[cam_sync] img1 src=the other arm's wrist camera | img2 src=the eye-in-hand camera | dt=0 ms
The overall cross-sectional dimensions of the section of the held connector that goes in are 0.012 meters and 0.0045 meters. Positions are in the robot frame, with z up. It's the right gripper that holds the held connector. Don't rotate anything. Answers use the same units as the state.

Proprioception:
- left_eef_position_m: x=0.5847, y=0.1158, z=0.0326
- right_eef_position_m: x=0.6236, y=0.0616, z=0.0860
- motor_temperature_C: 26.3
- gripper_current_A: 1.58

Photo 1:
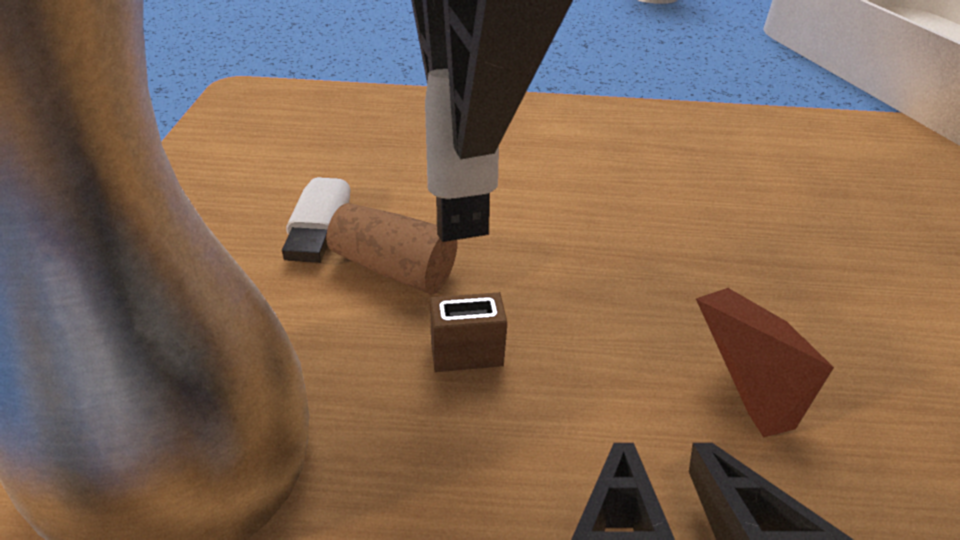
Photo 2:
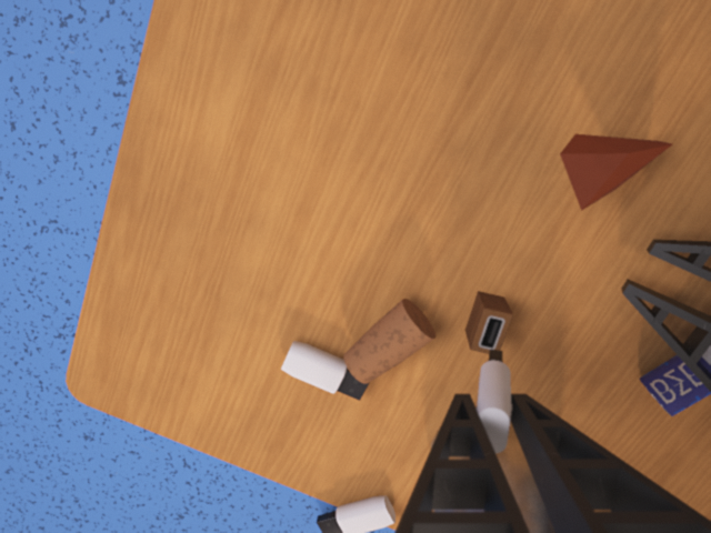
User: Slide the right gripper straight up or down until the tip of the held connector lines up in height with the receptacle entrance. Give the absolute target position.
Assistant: x=0.6236, y=0.0616, z=0.0635
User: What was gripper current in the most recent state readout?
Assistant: 1.58 A
